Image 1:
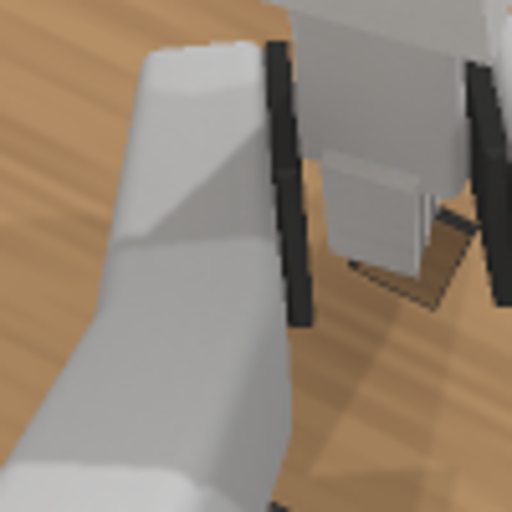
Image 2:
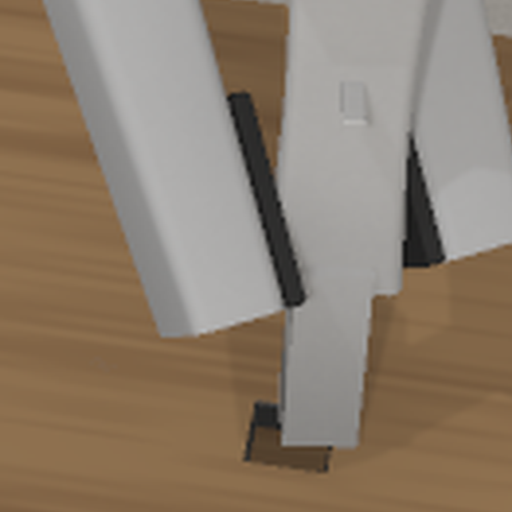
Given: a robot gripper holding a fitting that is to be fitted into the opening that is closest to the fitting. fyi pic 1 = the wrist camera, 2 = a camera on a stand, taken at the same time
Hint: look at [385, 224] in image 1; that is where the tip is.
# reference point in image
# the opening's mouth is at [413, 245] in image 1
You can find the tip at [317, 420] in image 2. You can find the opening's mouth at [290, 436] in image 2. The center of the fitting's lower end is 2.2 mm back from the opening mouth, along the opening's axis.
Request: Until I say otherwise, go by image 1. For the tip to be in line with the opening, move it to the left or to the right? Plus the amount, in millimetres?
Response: right, 1.7 mm

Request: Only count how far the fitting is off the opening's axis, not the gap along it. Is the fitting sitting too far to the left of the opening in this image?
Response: Yes

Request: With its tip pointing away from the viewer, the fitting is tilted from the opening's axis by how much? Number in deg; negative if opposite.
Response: 0

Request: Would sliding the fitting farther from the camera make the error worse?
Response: Yes

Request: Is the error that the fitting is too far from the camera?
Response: Yes

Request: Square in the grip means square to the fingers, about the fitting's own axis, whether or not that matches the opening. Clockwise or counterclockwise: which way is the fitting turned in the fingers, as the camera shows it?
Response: clockwise

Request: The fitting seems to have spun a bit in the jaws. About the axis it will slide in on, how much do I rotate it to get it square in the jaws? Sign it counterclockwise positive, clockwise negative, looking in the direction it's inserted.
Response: 23°

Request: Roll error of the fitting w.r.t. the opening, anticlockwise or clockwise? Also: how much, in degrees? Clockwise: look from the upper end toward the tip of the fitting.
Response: anticlockwise, 10°

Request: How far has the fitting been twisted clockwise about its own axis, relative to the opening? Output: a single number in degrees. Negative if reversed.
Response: -10
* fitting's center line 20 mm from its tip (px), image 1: [381, 129]
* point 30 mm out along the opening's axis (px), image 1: [411, 99]
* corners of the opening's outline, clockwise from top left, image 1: [393, 185], [475, 226], [433, 307], [350, 265]
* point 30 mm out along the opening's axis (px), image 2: [315, 164]
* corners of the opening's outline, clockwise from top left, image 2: [258, 402], [334, 413], [324, 470], [246, 459]
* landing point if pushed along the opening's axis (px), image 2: [315, 439]
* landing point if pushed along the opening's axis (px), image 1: [386, 234]
